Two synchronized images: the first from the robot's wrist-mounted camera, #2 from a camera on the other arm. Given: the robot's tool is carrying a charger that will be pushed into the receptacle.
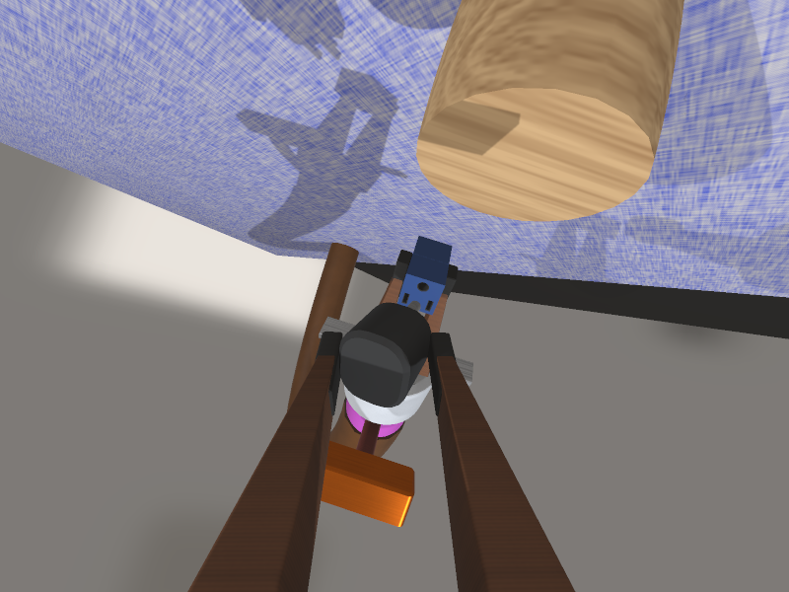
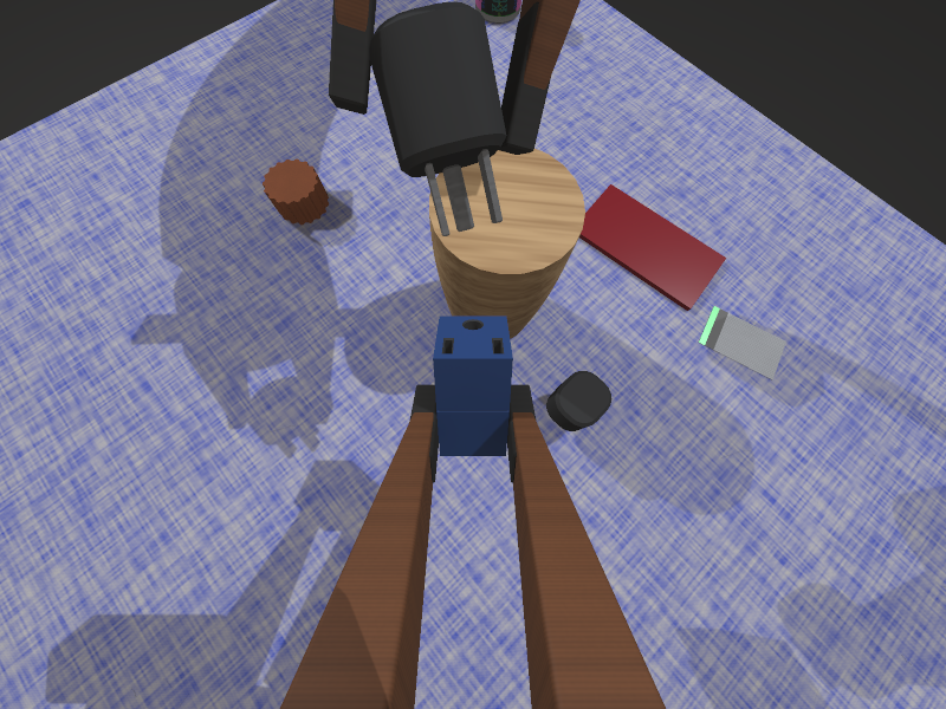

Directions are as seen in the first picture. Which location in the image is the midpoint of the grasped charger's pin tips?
(413, 317)

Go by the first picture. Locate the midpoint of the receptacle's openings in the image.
(419, 295)

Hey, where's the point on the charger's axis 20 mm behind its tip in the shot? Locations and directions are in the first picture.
(395, 340)

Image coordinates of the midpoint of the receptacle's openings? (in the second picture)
(472, 335)

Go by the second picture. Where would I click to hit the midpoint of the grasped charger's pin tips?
(469, 229)

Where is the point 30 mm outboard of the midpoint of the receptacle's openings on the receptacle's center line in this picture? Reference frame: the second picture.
(472, 220)

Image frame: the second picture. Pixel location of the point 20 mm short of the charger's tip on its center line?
(448, 142)

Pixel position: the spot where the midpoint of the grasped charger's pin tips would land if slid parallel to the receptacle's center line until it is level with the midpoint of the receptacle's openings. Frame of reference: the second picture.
(469, 317)

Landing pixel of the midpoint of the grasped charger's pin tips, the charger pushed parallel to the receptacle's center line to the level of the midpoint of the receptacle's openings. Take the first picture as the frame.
(423, 280)

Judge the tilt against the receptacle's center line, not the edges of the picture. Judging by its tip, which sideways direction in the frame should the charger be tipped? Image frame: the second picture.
Left

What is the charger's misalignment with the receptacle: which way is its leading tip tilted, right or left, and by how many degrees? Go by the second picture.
Right, 14 degrees

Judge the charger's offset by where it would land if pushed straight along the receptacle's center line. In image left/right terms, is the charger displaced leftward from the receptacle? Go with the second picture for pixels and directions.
Yes

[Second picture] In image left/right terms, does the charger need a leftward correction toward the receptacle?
No

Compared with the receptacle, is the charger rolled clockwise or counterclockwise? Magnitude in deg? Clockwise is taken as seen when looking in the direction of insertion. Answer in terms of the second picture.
10° counterclockwise

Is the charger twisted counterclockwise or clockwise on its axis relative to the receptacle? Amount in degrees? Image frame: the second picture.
10° counterclockwise

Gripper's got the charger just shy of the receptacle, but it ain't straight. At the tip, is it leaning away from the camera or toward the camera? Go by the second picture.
Toward

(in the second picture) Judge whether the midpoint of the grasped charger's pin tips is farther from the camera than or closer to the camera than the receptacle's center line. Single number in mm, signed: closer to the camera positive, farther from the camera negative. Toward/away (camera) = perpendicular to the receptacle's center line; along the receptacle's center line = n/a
-10

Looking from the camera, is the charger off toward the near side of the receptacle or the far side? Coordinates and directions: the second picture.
Far side
